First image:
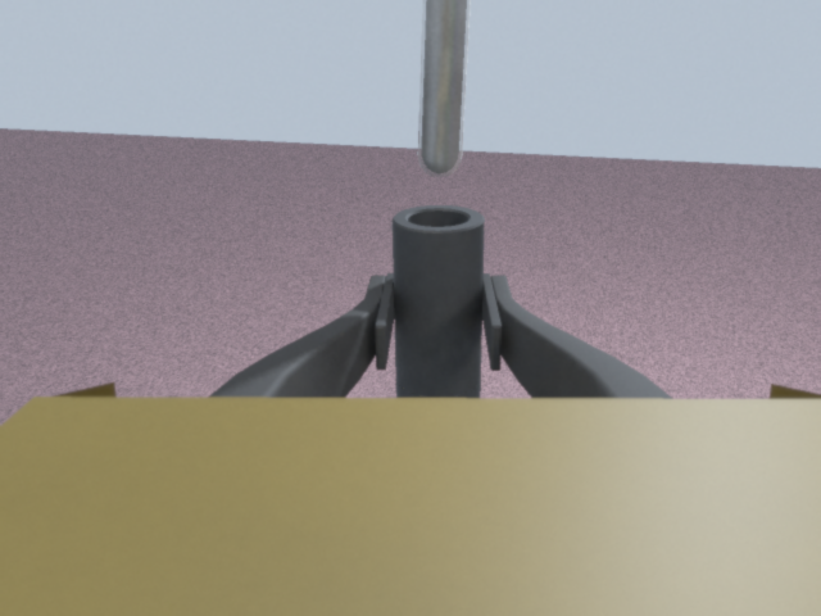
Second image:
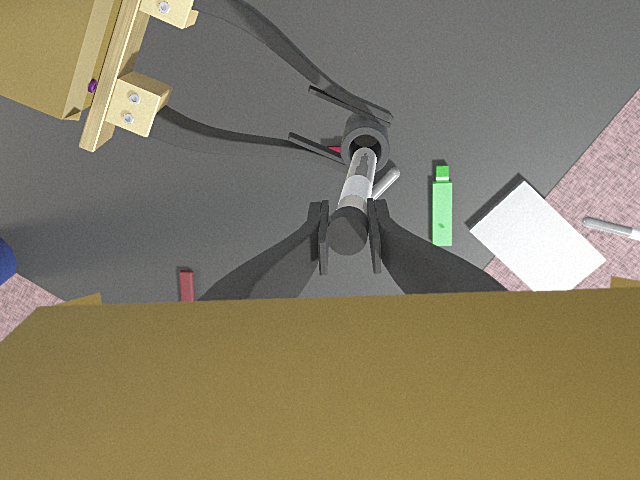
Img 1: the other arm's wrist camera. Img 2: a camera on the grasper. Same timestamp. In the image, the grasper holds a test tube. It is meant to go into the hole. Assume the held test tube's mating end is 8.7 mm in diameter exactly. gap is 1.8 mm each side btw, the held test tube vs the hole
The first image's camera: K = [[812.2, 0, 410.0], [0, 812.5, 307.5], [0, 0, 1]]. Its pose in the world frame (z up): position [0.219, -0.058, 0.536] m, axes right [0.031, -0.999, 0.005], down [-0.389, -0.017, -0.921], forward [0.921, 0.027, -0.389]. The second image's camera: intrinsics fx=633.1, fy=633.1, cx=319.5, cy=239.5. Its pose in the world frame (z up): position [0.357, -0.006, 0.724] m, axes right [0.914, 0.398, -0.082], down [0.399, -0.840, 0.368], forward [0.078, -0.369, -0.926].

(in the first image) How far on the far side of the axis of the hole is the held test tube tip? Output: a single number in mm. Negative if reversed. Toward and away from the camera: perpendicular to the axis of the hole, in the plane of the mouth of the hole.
0.2

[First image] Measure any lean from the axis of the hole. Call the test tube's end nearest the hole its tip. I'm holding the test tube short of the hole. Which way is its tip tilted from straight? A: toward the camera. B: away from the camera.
B

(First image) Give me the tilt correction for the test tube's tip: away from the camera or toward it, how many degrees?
Toward the camera, 1.9°

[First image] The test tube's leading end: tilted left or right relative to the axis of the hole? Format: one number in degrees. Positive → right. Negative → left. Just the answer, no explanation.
-2.4

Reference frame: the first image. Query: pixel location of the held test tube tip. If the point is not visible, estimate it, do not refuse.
x=438, y=176

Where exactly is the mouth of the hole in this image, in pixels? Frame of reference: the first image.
x=438, y=217

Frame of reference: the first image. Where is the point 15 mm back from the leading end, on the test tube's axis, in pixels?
x=442, y=99

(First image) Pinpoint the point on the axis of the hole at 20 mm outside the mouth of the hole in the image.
x=438, y=116

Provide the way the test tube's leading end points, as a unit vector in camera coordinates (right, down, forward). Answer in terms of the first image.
[-0.03, 0.91, 0.42]

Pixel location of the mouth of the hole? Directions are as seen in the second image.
x=365, y=151

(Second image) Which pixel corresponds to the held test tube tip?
x=365, y=156

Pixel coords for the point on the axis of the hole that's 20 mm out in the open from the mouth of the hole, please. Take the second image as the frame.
x=364, y=163

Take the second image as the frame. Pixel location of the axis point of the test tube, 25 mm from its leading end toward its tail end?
x=360, y=175

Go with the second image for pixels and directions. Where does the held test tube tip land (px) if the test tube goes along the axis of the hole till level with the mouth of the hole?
x=365, y=151

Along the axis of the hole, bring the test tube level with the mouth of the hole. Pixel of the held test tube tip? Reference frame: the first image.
x=439, y=216

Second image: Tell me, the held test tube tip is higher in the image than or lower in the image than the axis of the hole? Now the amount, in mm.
0.2 mm lower
